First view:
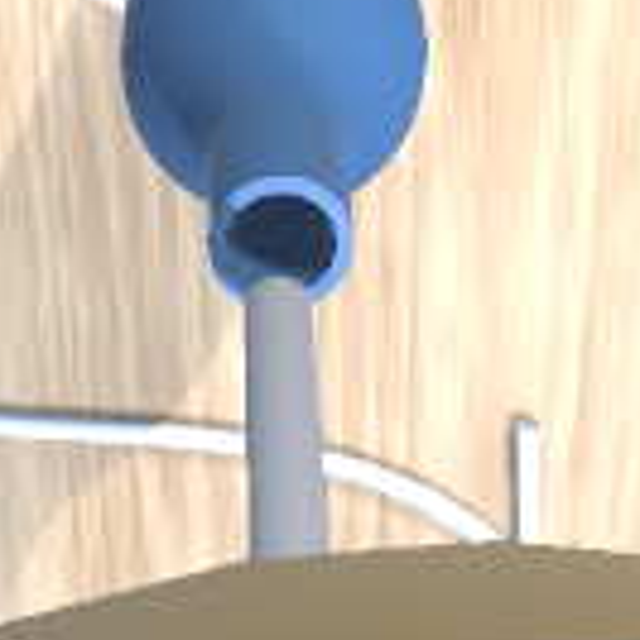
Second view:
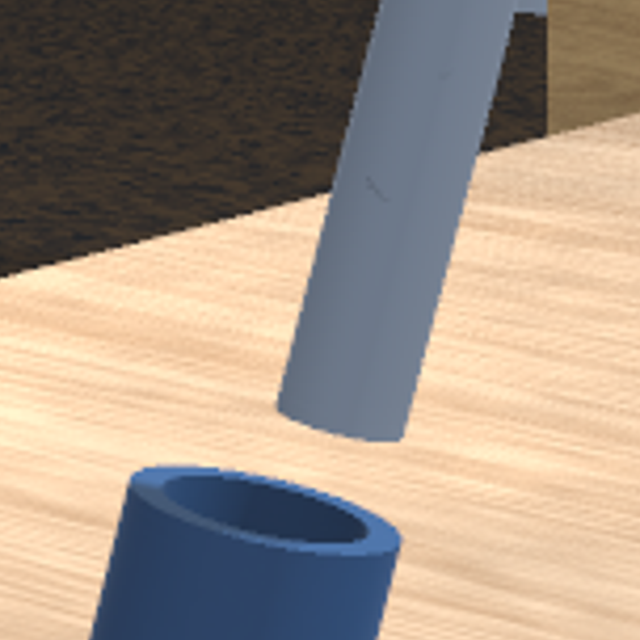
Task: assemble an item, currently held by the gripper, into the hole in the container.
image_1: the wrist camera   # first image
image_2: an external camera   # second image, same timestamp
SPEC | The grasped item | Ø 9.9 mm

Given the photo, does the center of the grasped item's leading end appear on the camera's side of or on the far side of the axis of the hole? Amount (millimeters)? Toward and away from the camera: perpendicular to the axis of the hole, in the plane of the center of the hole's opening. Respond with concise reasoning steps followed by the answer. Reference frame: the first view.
The first view: tip at (277, 307), hole at (281, 245)
The second view: tip at (339, 421), hole at (266, 508)
Let g be the gap along the axis, d the offset away from the first view's camera, and s the offset to the right in the first view
s ≈ -0.8 mm
In the first view it looks 8.6 mm out along the axis: 0.44 g + 0.9 d = 8.6
In the second view it looks 7.4 mm out along the axis: 0.97 g - 0.14 d + 0.18 s = 7.4
Solving: g = 8.6 mm, d = 5.4 mm
=> far side, 5.4 mm
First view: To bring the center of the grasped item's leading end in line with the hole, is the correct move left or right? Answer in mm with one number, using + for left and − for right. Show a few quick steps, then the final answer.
Tip at (277, 307), hole at (281, 245)
Gap along the axis ≈ 8.6 mm
Pushed straight in, it lands at (276, 280)
Its miss has a component of 5.6 px left
Scale that way ≈ 6.85 px/mm
Offset = 5.6 / 6.85 = 0.8 mm
=> -0.8
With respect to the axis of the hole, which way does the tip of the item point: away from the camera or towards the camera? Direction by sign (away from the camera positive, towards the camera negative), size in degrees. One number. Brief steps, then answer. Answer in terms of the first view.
If it were straight, the item would be seen about 28° from end-on
It's seen about 29° from end-on
Its back end leans 29 - 28 = 1° away from the camera, so its tip points towards the camera
=> -1
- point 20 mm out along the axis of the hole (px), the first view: (283, 312)
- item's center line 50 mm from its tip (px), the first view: (287, 506)
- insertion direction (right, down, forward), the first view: [0.02, -0.68, 0.74]
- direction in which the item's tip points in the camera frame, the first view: [0.01, -0.68, 0.73]
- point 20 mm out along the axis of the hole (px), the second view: (329, 254)
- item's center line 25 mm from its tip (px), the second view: (423, 99)
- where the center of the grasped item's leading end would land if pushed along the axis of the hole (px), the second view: (311, 532)
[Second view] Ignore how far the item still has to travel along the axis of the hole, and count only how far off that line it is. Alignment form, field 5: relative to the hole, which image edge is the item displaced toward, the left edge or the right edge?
Right edge
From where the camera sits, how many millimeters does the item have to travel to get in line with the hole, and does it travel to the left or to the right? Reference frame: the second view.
3.8 mm, to the left
